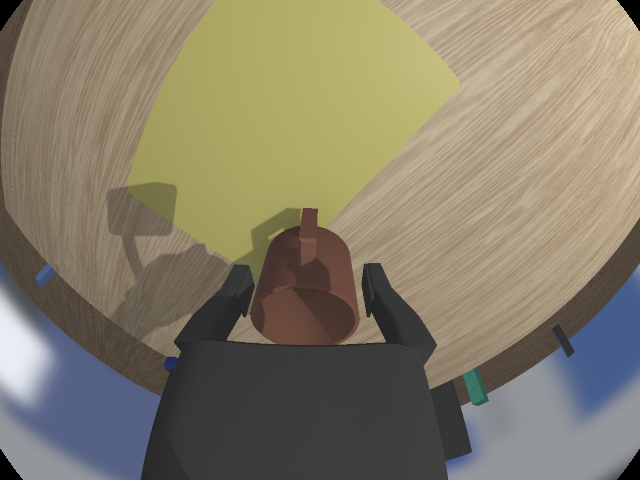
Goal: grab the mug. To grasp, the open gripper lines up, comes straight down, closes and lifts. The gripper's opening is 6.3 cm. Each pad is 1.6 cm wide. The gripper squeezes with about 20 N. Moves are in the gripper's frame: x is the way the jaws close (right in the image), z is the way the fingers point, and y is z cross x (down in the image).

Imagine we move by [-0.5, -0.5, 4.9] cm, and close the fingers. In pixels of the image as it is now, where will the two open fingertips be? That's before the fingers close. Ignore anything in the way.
[260, 224] and [346, 222]

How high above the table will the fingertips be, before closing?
4.3 cm

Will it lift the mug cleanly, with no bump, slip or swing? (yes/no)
yes
